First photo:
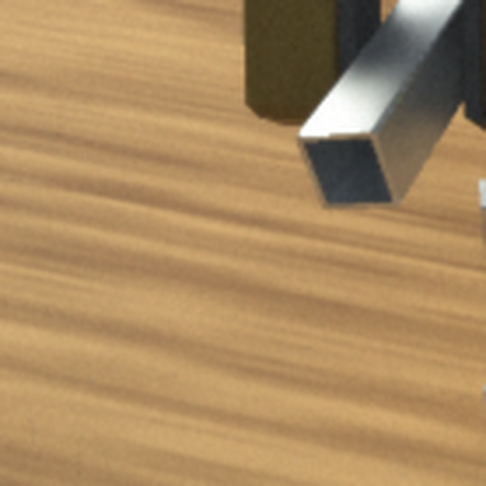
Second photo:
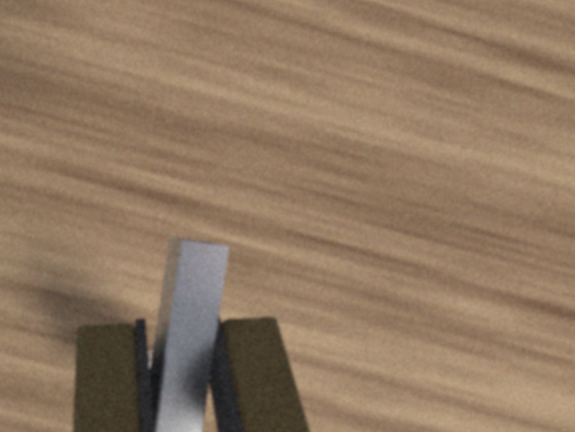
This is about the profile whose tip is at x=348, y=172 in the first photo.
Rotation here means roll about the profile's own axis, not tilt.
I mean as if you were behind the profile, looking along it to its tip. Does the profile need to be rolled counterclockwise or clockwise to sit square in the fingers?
Counterclockwise
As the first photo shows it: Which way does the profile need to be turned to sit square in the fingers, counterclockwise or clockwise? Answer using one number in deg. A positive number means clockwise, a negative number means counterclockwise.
10
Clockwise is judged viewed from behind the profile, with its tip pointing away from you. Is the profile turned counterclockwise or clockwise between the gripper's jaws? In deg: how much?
10° clockwise
